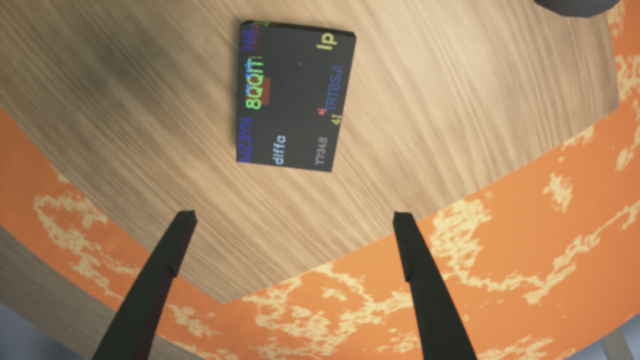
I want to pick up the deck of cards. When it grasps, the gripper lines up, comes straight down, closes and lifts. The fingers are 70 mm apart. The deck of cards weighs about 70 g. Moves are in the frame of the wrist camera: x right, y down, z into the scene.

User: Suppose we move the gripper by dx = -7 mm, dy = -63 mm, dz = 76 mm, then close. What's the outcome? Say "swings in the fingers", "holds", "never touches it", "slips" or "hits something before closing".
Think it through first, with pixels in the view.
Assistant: Open fingertips: (233, 96) and (350, 94)
Their height above the table: 5 mm
Way in: clear.
The fingers overlap it by 12 mm from their tips.
Width at the pads: 61 mm
Once gripped, the pads press on it about 10° from head-on.
Weight: about 70 g
Center of mass: (290, 98), 2 mm horizontally from the middle of where it's gripped
The pads can hold that.
Answer: holds

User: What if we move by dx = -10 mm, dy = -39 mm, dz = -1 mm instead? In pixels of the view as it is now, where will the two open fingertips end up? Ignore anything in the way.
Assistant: (172, 110) and (364, 106)

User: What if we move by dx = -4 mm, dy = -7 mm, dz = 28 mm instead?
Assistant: (209, 192) and (369, 193)

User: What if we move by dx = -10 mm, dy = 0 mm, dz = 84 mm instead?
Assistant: (230, 200) and (345, 201)

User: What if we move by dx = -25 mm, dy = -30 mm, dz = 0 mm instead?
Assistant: (139, 135) and (322, 130)

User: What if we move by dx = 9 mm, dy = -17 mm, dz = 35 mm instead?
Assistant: (241, 170) and (395, 171)

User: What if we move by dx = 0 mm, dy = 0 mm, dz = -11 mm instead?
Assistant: (184, 218) and (400, 220)

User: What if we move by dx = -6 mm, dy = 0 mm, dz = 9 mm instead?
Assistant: (191, 212) and (373, 214)
